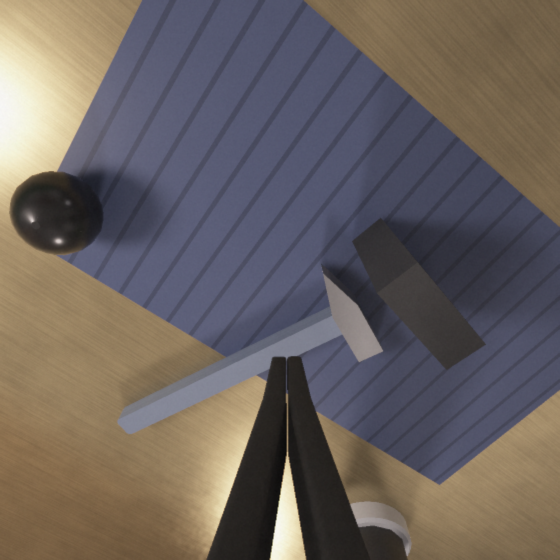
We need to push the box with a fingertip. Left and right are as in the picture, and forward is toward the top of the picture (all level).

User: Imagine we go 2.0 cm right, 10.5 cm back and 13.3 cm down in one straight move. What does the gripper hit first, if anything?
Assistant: Nothing
